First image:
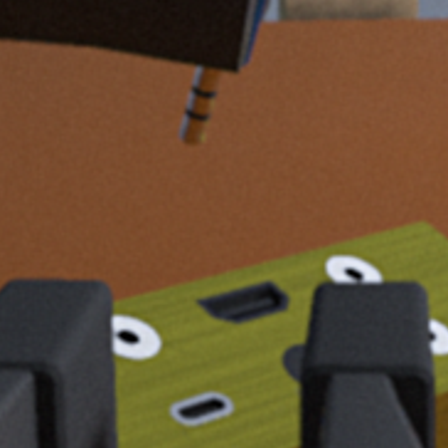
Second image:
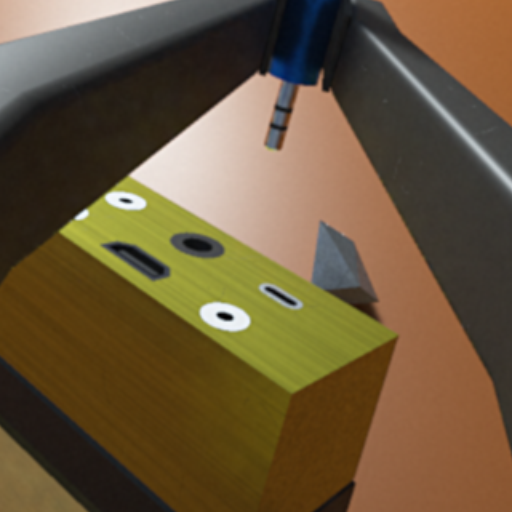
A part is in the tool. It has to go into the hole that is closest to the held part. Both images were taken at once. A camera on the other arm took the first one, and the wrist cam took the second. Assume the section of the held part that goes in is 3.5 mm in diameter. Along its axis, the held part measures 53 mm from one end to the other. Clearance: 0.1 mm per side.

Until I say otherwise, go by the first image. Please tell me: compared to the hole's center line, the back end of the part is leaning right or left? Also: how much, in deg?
2 deg left
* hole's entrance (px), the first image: (128, 337)
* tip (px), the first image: (190, 141)
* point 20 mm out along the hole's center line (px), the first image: (163, 225)
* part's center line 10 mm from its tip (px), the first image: (207, 77)
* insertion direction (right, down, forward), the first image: [-0.28, 0.82, 0.50]
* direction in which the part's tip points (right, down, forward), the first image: [-0.25, 0.83, 0.50]
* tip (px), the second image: (272, 148)
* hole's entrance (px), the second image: (225, 316)
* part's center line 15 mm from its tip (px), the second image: (293, 72)
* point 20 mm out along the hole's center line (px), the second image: (252, 219)
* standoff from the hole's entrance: 34.0 mm
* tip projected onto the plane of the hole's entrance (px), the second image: (225, 316)
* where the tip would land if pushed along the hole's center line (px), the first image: (128, 337)
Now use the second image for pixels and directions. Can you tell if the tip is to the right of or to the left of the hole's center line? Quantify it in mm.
0.0 mm
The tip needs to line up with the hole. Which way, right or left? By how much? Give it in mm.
0.0 mm
